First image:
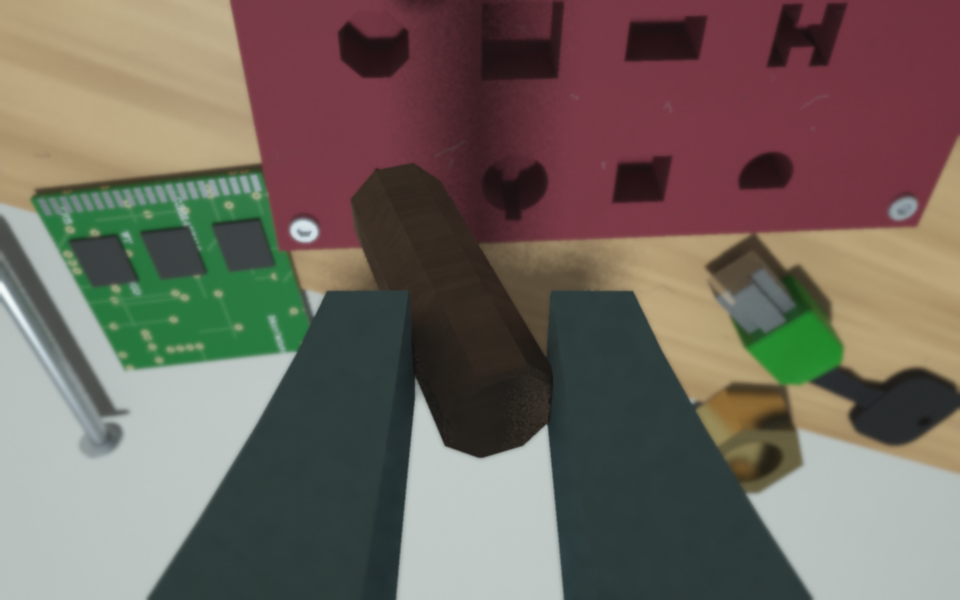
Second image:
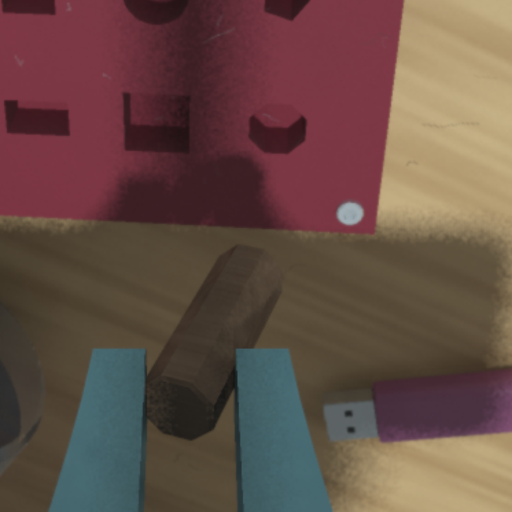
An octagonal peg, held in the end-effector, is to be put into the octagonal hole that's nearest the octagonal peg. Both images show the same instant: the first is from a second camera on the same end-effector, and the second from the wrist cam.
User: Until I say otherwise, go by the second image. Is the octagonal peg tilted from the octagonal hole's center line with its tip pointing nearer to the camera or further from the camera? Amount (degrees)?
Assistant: further, 1 degree

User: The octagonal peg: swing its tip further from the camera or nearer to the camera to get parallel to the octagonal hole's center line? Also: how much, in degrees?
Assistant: nearer, 1 degree

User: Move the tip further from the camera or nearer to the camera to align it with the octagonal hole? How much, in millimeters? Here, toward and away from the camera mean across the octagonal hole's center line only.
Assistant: nearer, 0.7 mm

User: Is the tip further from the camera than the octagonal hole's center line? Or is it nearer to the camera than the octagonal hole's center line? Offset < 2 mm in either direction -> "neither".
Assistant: neither

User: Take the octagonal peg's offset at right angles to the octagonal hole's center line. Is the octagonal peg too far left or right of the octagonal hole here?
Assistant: left
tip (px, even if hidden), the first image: (396, 203)
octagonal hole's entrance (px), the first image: (374, 45)
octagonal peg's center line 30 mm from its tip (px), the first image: (490, 391)
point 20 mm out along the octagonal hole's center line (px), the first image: (370, 106)
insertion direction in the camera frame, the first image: [-0.08, -0.66, 0.75]
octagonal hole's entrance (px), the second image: (277, 129)
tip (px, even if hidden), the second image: (251, 272)
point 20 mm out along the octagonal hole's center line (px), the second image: (276, 185)
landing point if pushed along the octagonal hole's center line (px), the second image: (258, 131)
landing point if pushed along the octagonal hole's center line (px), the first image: (397, 39)
